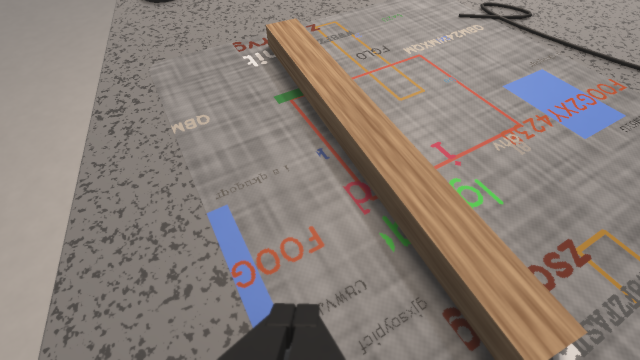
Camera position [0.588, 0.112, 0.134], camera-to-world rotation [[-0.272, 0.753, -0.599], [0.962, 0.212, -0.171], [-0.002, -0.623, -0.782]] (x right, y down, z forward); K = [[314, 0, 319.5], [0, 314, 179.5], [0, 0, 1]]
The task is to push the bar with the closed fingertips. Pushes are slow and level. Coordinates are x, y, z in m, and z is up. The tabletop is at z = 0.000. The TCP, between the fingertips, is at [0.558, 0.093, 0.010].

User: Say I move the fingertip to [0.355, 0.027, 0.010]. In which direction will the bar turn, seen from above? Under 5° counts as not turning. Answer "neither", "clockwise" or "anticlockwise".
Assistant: clockwise

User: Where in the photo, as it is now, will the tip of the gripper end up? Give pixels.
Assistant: [298, 34]

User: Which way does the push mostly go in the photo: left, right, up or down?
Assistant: up

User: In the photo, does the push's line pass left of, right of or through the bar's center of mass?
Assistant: Left of it
